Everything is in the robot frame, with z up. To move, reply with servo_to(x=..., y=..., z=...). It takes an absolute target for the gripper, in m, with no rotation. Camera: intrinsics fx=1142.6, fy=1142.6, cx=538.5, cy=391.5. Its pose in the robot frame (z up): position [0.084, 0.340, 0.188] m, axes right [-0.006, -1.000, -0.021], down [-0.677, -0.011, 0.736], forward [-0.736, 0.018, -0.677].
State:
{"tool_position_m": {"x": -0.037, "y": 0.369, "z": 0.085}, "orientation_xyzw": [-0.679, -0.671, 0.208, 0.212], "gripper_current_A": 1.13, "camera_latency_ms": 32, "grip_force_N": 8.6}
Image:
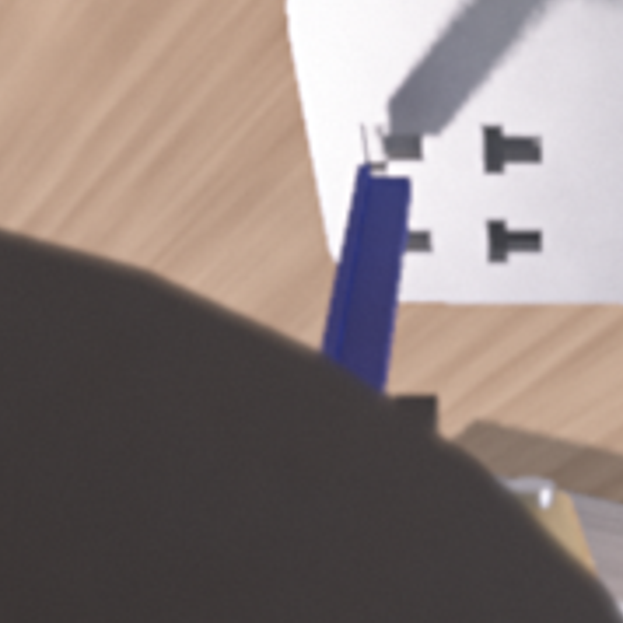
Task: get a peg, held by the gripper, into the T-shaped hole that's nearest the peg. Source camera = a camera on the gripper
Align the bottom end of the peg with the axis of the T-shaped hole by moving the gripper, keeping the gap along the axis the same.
servo_to(x=-0.036, y=0.369, z=0.085)
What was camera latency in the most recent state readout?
32 ms
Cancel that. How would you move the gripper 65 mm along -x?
servo_to(x=-0.102, y=0.369, z=0.085)
